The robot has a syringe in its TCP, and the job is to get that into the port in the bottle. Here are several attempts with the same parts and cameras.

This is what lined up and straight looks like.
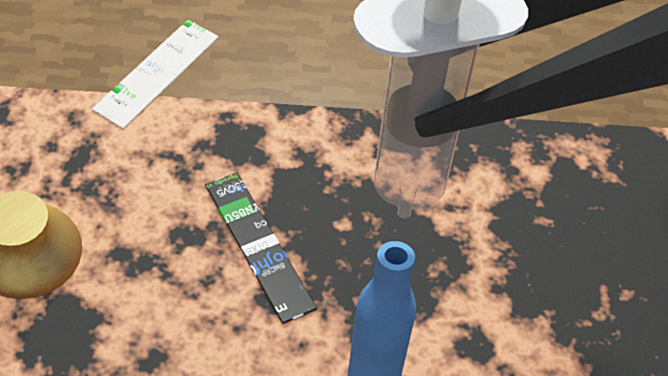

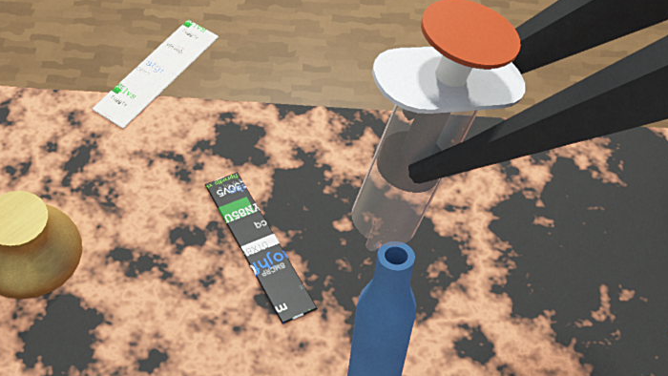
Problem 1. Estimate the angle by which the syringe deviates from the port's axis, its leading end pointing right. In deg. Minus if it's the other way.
-11
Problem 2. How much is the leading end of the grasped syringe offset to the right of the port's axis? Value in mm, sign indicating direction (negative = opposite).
-8.6
